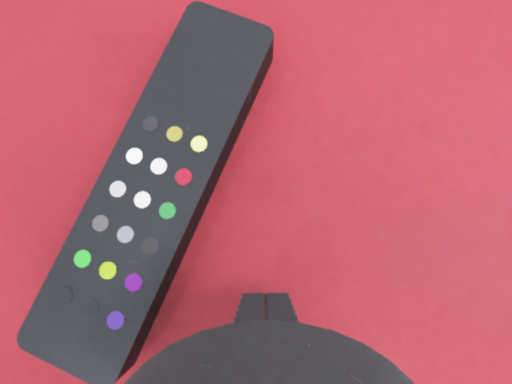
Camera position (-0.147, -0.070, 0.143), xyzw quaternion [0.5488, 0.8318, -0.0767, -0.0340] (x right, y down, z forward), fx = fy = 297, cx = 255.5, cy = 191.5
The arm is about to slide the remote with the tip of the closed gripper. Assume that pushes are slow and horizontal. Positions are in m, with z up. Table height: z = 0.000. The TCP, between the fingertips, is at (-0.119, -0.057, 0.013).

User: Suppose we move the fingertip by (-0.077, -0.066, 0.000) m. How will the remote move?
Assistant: It slides, and turns counterclockwise by about 20° (seen from above).
